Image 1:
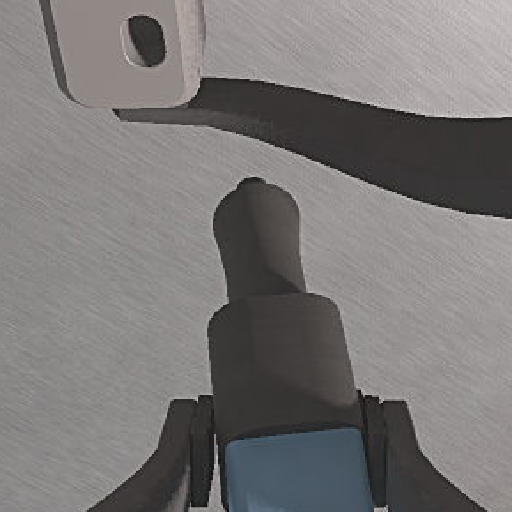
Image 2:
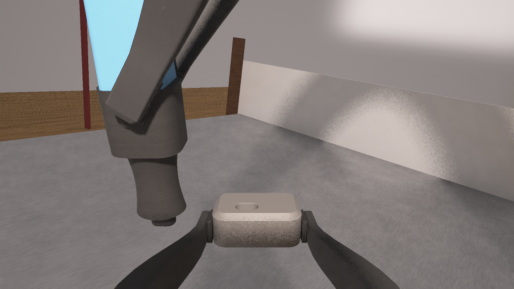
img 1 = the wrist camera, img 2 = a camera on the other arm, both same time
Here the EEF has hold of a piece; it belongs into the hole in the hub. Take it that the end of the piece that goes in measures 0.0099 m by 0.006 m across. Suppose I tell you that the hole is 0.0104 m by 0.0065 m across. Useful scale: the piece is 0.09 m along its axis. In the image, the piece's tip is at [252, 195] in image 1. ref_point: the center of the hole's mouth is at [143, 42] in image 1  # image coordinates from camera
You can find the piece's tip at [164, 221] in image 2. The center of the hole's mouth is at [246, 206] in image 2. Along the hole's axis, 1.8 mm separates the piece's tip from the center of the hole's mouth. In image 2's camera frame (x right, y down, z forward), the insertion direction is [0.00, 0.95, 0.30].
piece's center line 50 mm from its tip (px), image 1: [286, 429]
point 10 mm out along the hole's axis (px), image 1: [136, 79]
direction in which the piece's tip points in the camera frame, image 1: [-0.13, -0.66, 0.74]
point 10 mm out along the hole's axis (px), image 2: [246, 186]
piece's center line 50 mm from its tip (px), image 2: [144, 104]
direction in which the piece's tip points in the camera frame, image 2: [0.01, 0.90, 0.43]
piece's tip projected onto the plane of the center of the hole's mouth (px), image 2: [164, 225]
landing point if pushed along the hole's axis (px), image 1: [252, 188]
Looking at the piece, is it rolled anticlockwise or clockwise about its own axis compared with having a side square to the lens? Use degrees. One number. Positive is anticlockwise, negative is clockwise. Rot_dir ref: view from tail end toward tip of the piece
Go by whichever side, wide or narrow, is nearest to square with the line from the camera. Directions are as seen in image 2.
-22
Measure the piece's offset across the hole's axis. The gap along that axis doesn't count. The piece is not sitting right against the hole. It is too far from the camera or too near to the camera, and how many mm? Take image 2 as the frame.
Too near to the camera, by 10.2 mm.
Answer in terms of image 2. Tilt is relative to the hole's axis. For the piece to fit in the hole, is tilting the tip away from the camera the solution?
No
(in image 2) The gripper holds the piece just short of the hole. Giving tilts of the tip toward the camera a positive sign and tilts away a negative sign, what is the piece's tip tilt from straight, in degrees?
-7°
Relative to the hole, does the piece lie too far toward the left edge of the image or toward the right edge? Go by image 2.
It lies too far toward the left edge.
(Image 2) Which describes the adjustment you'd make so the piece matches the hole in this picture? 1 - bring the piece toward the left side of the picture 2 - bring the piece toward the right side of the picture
2
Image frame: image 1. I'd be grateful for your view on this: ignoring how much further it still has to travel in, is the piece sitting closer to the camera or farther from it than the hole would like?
farther
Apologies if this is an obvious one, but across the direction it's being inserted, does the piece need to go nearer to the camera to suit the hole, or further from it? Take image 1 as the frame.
nearer
